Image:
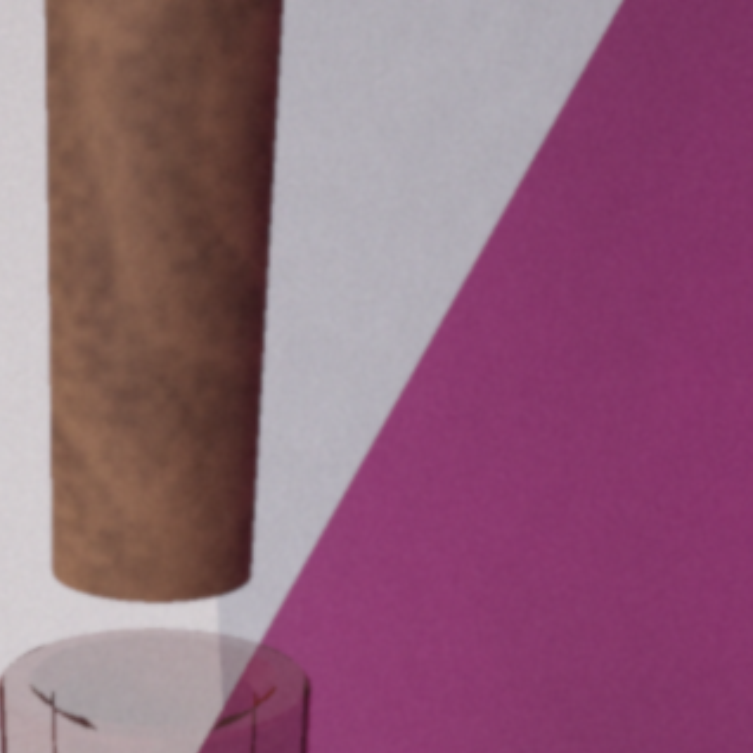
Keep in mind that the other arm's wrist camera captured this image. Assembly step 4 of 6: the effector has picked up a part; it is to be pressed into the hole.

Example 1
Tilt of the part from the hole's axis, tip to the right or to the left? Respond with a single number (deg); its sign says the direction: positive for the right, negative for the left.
-1
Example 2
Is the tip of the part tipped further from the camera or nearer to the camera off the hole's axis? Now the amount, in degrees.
2 degrees further
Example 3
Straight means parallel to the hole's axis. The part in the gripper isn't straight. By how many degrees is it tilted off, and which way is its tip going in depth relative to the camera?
2°, tip away from the camera
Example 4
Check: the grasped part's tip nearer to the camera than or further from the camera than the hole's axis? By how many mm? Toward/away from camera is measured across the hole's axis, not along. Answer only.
4.1 mm further
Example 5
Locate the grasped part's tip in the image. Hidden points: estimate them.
(151, 570)
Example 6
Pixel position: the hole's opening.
(153, 675)
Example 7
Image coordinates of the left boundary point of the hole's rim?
(51, 675)
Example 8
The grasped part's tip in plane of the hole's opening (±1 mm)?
No
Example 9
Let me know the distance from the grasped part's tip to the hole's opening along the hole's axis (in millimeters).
7.9
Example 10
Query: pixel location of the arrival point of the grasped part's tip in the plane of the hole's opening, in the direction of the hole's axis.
(151, 658)
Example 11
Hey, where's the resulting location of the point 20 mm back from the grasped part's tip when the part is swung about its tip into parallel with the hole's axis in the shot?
(151, 321)
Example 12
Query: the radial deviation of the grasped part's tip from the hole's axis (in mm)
4.1
